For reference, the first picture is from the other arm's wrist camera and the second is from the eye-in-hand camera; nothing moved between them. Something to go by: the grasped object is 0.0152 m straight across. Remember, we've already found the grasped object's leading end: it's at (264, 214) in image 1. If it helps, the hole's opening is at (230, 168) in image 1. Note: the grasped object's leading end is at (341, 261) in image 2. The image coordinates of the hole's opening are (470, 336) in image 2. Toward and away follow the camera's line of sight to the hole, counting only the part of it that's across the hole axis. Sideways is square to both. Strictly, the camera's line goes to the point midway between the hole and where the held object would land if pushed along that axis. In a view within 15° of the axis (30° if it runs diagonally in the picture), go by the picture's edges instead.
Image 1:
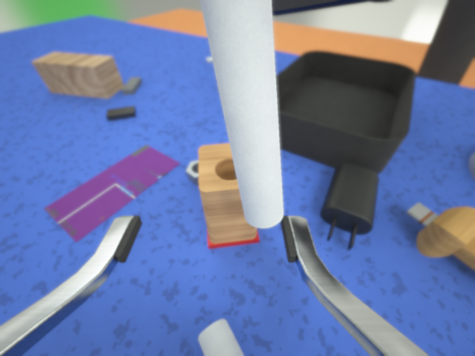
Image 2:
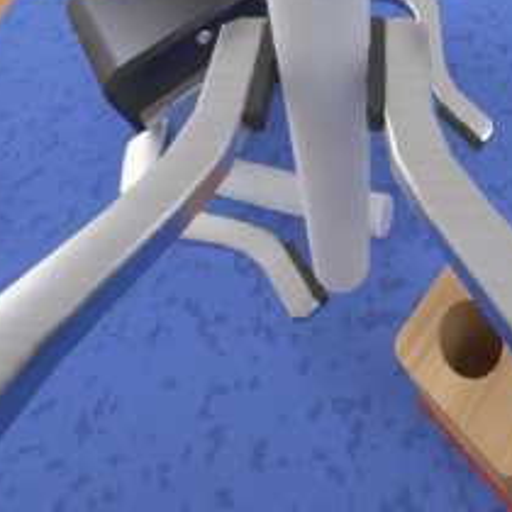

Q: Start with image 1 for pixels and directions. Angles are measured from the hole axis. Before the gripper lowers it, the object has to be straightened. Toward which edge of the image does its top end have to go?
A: Right
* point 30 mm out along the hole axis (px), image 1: (228, 117)
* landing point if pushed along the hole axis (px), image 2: (348, 271)
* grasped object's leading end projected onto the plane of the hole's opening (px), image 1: (262, 224)
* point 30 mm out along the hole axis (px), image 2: (452, 288)
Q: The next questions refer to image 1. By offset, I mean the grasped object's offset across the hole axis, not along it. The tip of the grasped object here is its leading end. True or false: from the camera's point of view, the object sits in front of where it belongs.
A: True
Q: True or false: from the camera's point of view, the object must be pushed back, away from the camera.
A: True
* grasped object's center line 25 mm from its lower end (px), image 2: (338, 221)
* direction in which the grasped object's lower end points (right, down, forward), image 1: [0.16, 0.80, 0.58]
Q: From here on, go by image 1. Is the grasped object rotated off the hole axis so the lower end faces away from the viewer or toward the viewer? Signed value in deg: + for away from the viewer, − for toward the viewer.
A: -10
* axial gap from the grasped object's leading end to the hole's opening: 6.8 mm
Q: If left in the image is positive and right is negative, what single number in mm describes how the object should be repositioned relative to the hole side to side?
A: +15.7 mm
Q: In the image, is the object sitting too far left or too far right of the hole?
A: Right
